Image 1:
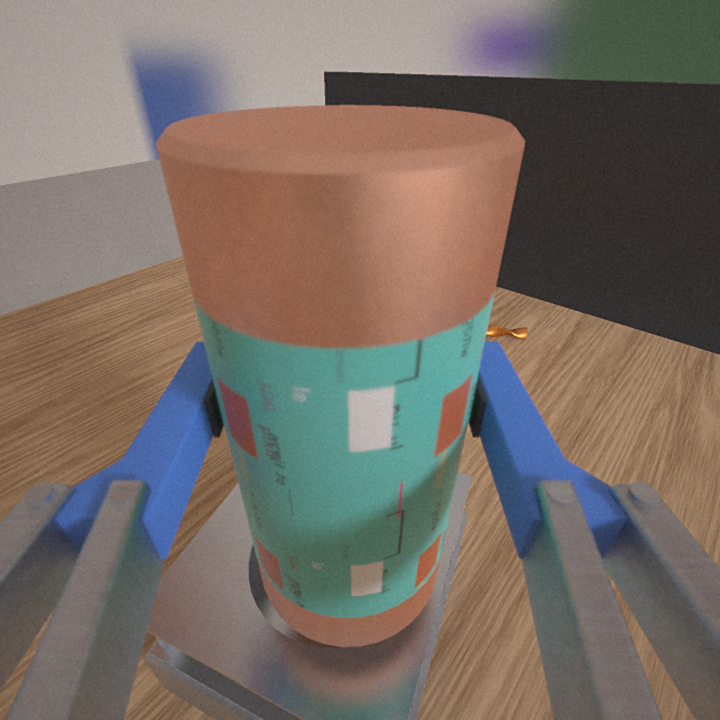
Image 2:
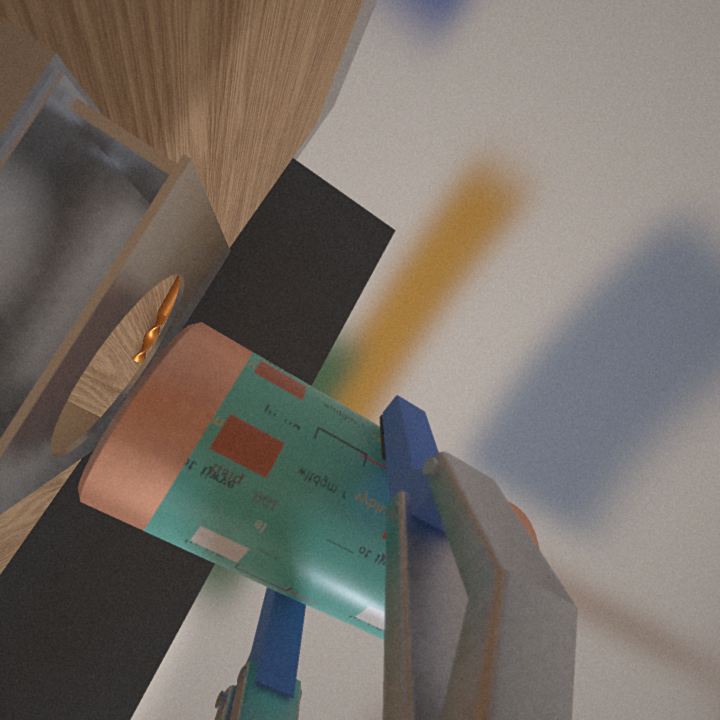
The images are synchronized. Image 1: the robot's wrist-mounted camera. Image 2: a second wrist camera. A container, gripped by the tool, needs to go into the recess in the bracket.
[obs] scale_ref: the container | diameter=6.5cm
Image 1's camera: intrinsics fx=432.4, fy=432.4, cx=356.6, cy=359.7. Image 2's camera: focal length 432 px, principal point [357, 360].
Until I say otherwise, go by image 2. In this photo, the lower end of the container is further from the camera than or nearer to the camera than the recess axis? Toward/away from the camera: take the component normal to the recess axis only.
Nearer
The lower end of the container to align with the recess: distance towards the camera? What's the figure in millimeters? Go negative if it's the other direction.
-1
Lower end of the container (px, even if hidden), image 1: [349, 551]
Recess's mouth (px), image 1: [334, 552]
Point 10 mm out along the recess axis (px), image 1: [333, 538]
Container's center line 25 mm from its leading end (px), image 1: [348, 510]
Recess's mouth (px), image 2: [126, 362]
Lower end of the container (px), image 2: [142, 404]
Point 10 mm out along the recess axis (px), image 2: [154, 378]
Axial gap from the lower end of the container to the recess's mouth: 12 mm
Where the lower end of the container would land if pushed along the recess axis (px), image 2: [108, 386]
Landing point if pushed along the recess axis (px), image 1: [349, 568]
